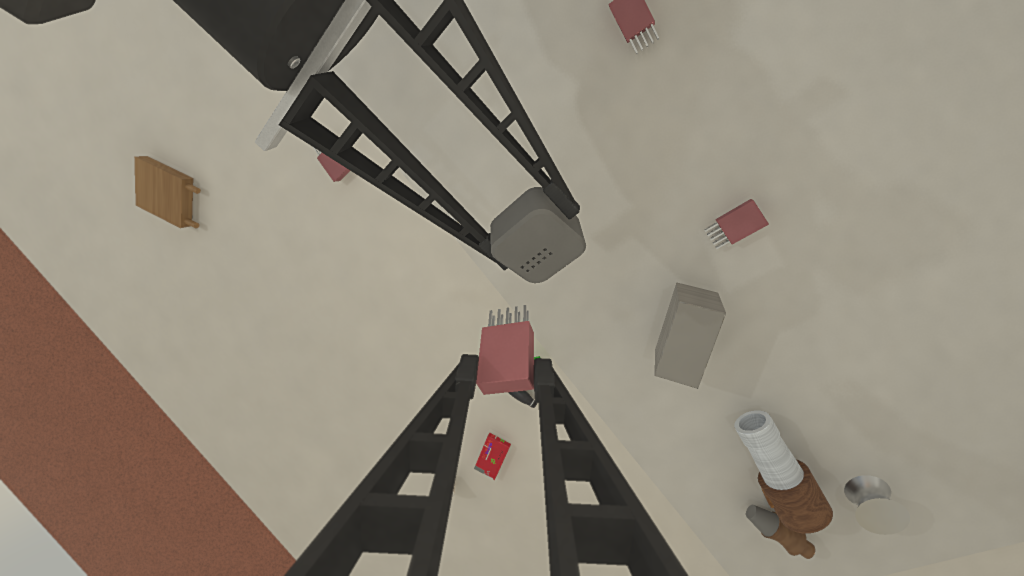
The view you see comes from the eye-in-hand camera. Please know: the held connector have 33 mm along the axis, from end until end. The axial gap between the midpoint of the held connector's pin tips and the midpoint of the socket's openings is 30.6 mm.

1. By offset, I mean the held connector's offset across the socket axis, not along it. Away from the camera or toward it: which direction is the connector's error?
Toward the camera.

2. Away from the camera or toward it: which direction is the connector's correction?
Away from the camera.

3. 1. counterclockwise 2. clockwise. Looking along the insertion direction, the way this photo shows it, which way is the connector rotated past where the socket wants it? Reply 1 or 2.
2

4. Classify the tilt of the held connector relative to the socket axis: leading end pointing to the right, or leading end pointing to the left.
Right

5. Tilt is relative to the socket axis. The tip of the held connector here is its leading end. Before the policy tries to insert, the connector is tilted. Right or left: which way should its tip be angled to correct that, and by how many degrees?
Left, 6 degrees

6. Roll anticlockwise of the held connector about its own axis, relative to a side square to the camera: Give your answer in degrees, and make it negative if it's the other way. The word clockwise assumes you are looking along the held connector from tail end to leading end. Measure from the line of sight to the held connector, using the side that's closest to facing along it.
18

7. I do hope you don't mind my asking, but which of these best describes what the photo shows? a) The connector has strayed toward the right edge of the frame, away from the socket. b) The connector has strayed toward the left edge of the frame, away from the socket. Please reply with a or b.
b

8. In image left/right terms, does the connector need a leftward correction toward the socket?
No

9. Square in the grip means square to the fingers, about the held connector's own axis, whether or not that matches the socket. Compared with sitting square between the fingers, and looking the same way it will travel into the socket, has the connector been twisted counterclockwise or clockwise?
counterclockwise

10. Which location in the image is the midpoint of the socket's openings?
(536, 260)

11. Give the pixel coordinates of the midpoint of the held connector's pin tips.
(509, 311)

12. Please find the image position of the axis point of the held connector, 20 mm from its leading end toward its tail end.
(506, 353)

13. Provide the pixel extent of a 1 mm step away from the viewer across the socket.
1.7

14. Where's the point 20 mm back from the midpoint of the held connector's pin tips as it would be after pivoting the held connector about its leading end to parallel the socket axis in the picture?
(512, 352)

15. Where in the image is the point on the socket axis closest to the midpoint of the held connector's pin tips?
(543, 310)

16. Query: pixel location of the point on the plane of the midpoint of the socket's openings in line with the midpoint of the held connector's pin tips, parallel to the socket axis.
(505, 260)
